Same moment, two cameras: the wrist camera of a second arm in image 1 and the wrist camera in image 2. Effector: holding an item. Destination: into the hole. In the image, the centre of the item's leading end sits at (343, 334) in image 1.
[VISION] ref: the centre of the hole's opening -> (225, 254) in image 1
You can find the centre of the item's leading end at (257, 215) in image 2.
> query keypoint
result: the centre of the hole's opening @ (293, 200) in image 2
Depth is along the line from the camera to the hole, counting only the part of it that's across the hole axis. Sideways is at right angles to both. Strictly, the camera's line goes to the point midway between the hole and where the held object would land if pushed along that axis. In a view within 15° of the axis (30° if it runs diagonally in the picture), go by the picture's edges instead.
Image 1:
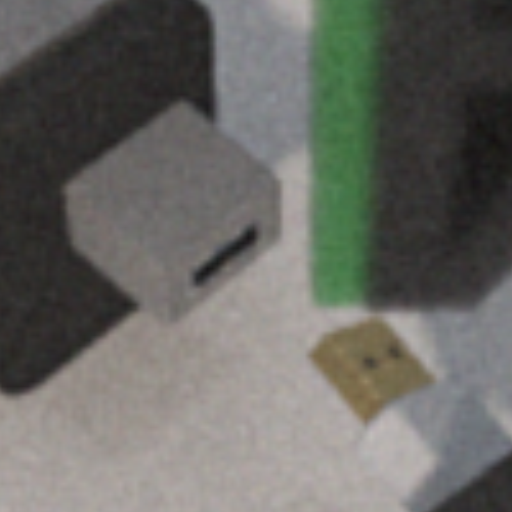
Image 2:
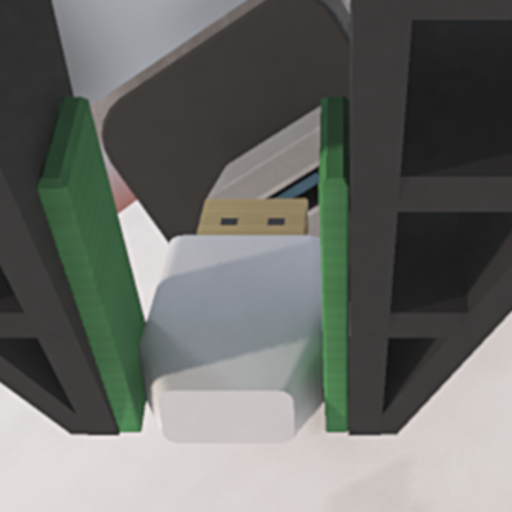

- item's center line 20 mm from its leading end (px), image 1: (447, 458)
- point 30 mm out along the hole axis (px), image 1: (392, 396)
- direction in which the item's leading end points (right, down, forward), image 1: [-0.62, -0.72, 0.33]
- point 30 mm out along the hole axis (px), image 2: (274, 270)
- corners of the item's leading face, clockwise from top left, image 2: (205, 197), (307, 197), (308, 231), (208, 231)
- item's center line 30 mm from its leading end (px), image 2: (234, 369)
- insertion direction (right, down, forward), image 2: [0.02, -0.40, 0.91]
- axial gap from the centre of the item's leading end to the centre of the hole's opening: 21.5 mm
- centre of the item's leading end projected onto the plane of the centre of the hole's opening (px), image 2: (273, 172)
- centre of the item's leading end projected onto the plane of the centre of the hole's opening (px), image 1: (223, 233)

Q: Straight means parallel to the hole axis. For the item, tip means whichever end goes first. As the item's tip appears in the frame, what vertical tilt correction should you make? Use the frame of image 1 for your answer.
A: Tip tilted down

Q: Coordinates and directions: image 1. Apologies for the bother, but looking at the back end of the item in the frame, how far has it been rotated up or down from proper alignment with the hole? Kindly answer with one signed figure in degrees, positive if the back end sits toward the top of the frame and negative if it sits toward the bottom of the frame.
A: -10°

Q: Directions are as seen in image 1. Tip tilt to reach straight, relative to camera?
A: 8° away from the camera.

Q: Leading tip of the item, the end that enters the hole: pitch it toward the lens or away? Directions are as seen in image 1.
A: Away

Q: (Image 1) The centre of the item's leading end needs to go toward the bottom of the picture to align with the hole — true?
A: yes

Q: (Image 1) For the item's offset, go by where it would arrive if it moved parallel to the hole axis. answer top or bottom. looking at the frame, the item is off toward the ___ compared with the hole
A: top

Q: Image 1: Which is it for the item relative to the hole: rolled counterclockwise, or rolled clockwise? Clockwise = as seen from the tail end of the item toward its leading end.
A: clockwise

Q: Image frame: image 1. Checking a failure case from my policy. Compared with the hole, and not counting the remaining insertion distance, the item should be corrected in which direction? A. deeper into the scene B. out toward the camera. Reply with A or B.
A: A

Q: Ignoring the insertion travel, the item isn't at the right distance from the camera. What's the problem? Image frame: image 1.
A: It's too close to the camera.

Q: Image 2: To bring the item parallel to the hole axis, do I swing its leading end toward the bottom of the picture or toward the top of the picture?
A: down

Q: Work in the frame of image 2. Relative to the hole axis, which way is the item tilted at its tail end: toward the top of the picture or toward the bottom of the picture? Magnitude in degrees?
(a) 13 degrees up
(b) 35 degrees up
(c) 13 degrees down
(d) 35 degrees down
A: c
